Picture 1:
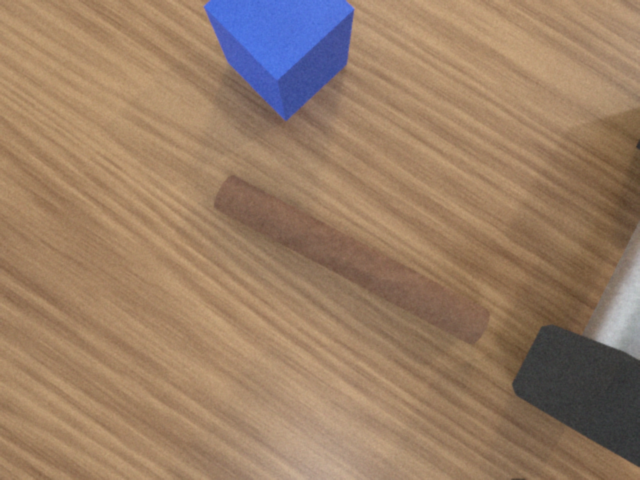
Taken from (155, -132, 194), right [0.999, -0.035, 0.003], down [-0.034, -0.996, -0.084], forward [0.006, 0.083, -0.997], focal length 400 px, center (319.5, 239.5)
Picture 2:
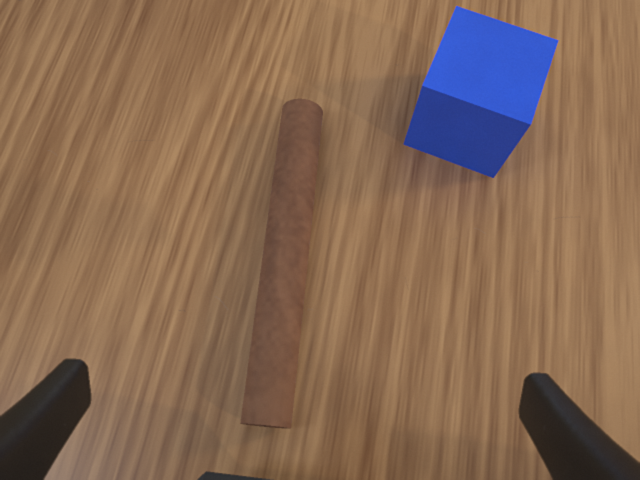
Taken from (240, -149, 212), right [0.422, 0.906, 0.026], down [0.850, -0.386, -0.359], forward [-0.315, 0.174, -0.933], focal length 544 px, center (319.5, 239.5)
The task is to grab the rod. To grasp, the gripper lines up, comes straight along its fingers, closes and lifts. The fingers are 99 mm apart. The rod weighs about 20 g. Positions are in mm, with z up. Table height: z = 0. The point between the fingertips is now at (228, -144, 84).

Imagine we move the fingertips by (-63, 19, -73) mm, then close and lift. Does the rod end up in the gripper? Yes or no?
Yes

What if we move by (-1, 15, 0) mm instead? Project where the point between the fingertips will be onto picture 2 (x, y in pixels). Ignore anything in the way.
(361, 355)

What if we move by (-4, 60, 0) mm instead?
(516, 271)

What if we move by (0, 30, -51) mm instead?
(389, 365)

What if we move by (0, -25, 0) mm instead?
(204, 437)
